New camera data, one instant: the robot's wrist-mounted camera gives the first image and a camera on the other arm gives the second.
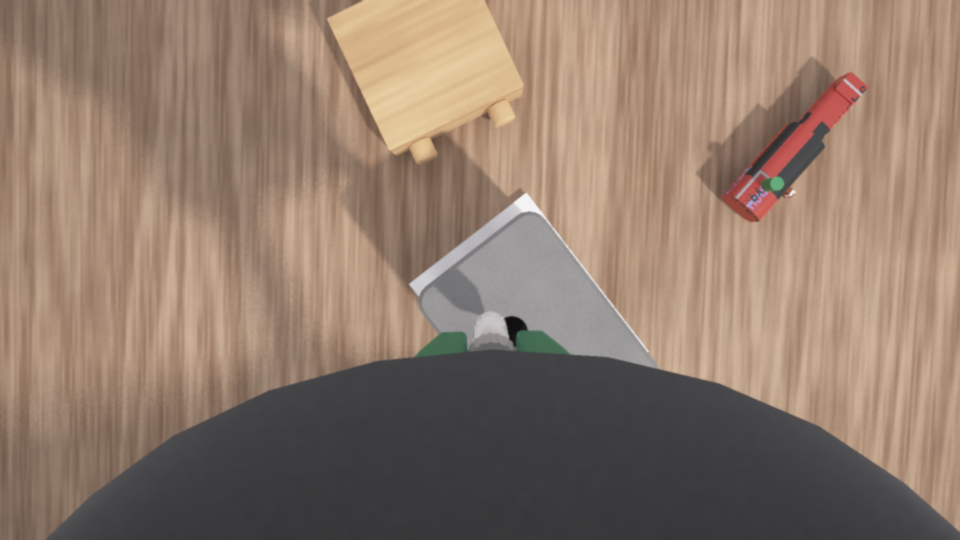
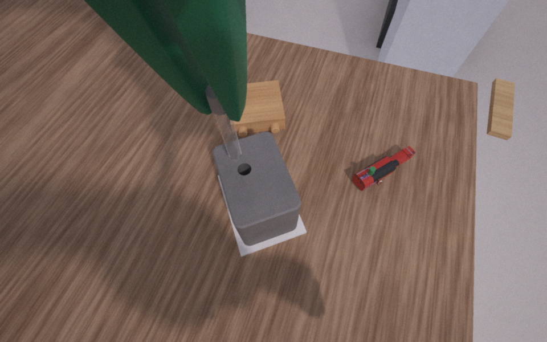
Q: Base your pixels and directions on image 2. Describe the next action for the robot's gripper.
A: Move the gripped vial 3.4 mm to the right and 6.4 mm toward the viewer. Then push it straight in.
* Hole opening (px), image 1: (511, 332)
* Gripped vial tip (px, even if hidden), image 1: (490, 323)
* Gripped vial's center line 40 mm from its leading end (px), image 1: (491, 346)
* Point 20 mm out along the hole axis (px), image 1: (514, 342)
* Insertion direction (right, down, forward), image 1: [0.02, -0.05, 1.00]
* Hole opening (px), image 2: (244, 169)
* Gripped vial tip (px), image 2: (236, 159)
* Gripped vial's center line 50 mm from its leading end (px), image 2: (223, 113)
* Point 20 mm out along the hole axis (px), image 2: (240, 154)
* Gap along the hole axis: 4.5 mm
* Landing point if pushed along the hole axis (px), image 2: (237, 162)
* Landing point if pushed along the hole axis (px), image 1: (490, 321)
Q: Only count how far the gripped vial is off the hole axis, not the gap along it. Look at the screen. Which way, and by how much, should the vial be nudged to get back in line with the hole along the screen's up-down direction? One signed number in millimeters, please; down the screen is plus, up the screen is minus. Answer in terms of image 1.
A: +3.4 mm
